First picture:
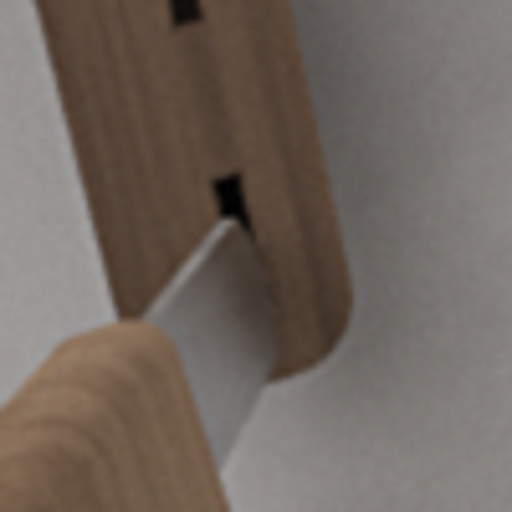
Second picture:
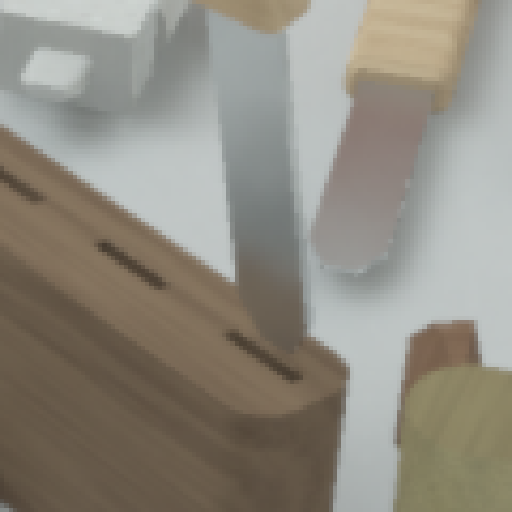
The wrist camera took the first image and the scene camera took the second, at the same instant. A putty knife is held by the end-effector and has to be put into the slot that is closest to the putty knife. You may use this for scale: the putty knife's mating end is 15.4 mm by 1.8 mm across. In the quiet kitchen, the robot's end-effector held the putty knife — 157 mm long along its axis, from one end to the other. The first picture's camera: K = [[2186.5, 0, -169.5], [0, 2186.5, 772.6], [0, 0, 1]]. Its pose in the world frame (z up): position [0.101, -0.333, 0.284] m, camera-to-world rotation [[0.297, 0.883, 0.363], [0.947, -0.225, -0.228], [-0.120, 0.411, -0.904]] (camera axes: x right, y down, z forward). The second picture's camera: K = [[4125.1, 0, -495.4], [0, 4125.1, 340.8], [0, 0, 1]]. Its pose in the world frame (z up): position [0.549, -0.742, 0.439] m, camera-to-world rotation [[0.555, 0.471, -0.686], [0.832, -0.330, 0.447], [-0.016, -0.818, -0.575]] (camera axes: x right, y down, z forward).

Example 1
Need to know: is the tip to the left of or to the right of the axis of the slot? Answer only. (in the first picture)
right
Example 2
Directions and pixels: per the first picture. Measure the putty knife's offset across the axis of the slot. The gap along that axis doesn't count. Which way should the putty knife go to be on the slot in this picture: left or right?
left
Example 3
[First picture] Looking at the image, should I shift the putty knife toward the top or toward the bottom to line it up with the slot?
Shift it toward the top of the image.
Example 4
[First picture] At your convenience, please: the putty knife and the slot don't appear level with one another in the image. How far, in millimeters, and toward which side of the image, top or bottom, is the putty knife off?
Toward the bottom, 1.8 mm
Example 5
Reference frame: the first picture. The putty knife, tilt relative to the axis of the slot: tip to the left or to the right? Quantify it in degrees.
11° right
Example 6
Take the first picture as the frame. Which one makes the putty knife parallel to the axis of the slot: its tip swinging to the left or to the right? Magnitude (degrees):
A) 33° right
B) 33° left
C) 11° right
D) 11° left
D
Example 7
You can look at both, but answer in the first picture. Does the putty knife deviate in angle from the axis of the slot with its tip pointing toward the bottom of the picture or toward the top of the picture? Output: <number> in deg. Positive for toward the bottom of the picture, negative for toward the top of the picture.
-1
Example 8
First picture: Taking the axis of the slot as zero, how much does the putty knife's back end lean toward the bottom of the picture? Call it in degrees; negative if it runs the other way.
1
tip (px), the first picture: [259, 275]
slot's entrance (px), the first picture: [244, 253]
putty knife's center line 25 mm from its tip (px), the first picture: [225, 328]
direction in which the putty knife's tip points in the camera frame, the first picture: [0.30, -0.40, 0.86]
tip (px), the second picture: [279, 345]
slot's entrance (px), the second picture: [263, 354]
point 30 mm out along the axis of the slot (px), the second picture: [280, 203]
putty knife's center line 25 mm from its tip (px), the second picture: [267, 227]
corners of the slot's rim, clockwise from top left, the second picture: [223, 334], [236, 328], [304, 375], [291, 381]
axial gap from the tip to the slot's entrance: 2.6 mm
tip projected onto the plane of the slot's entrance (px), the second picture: [277, 358]
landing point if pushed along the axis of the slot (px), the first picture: [258, 270]
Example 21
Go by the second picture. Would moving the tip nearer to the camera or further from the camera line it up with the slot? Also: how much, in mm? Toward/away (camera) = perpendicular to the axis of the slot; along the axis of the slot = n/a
0.8 mm further
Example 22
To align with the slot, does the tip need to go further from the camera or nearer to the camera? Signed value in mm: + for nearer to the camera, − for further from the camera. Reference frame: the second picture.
-0.8
